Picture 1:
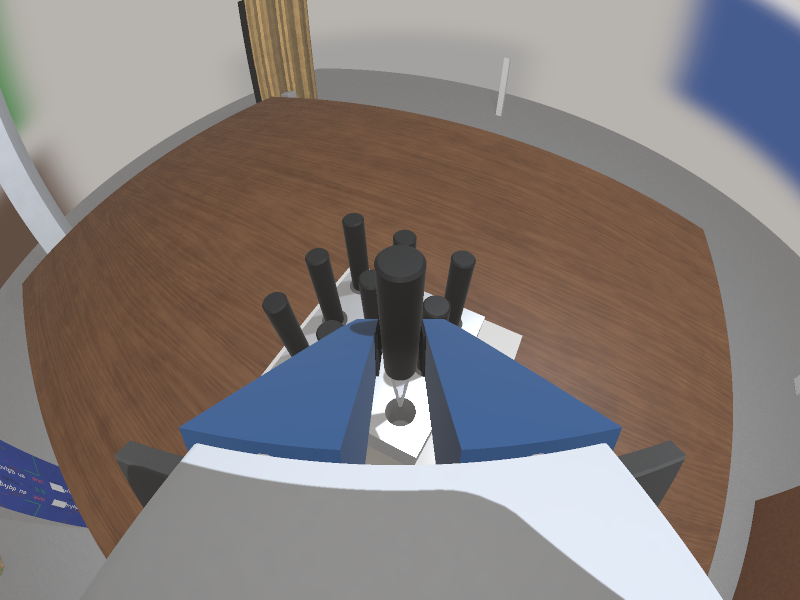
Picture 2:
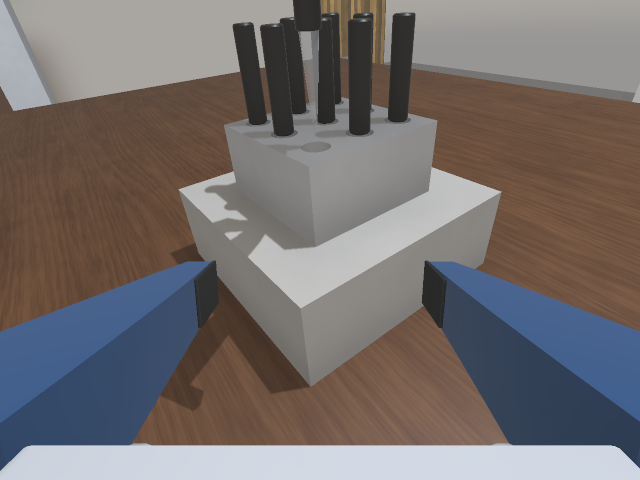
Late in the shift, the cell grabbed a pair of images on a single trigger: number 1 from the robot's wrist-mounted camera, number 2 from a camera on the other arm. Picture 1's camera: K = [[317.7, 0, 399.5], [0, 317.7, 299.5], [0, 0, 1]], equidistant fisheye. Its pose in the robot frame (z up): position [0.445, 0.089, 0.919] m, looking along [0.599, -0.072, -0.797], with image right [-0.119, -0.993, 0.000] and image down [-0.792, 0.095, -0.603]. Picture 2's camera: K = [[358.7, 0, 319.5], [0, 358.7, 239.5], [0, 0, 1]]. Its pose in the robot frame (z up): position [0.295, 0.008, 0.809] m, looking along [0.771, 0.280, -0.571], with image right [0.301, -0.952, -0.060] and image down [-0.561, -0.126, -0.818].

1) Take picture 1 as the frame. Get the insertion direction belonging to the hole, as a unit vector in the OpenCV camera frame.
[0.00, 0.60, 0.80]

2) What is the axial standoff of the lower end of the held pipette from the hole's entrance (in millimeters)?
9.1 mm

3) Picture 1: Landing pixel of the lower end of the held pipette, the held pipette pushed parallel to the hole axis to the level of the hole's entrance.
x=400, y=409

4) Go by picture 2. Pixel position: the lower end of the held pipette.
x=315, y=132

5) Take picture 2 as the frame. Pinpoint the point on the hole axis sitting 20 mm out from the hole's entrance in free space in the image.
x=313, y=114

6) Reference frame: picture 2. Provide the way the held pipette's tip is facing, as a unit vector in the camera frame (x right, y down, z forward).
[0.06, 0.82, 0.57]

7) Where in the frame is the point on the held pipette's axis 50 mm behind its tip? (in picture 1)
x=400, y=371

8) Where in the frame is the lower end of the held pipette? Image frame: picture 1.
x=400, y=405

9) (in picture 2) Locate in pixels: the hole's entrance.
x=315, y=146

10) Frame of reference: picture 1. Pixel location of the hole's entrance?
x=400, y=411

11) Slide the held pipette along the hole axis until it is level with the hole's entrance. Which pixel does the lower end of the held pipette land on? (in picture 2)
x=316, y=146

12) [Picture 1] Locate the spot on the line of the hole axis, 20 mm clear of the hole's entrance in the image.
x=400, y=401

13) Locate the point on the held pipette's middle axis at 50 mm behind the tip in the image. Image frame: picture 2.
x=309, y=40
